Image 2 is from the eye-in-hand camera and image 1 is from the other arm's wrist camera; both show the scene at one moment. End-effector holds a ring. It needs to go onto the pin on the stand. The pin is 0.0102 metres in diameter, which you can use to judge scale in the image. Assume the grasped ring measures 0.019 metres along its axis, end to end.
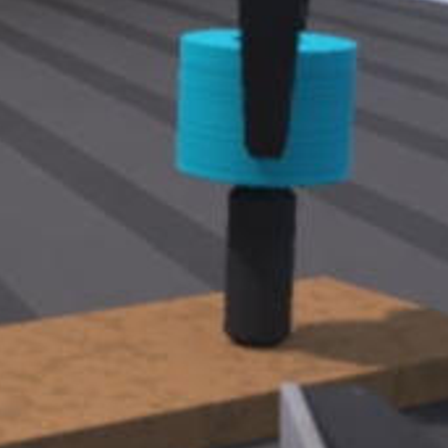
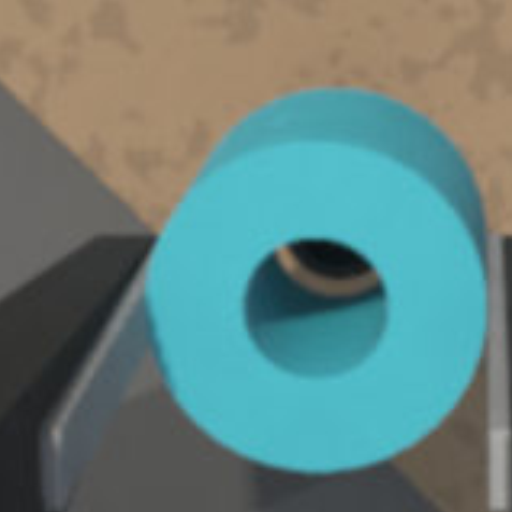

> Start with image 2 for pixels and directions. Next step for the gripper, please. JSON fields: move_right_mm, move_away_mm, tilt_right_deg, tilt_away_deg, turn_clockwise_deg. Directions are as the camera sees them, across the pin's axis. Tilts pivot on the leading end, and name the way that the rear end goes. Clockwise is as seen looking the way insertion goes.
{"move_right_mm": -0.1, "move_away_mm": 0.2, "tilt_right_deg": 0, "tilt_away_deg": 0, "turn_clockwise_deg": 0}
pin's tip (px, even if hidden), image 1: (263, 182)
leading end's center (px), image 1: (262, 170)
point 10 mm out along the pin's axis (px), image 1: (266, 115)
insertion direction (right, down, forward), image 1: [-0.03, 0.99, 0.13]
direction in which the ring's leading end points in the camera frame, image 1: [-0.03, 0.99, 0.13]
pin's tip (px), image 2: (337, 229)
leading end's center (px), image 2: (337, 233)
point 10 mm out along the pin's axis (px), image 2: (328, 264)
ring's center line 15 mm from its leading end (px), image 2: (321, 289)
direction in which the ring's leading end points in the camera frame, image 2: [0.00, -0.13, 0.99]
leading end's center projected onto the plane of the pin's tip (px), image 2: (339, 227)
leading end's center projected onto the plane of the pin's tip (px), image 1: (262, 182)
